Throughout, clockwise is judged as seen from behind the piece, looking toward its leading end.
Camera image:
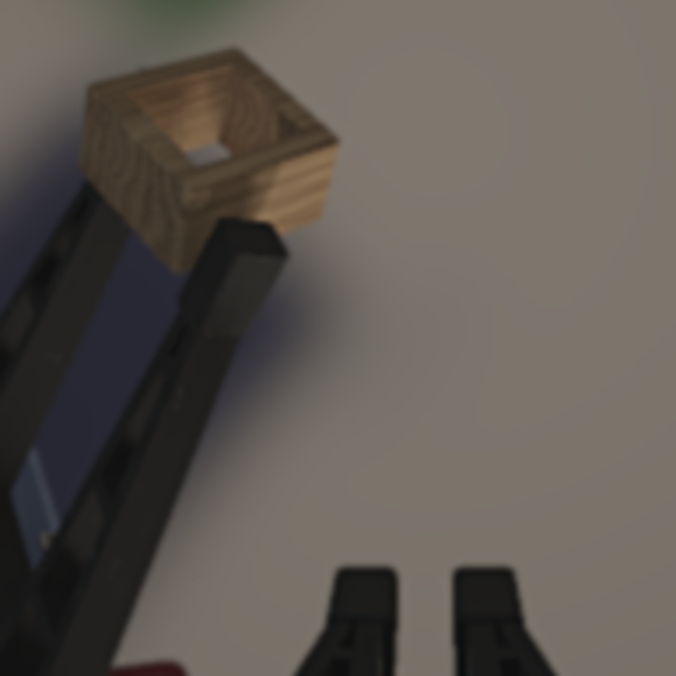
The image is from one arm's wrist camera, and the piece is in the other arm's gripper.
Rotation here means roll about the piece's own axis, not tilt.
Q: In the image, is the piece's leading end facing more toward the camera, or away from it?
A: Toward
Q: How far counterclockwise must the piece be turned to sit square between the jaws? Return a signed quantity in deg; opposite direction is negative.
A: +15.2
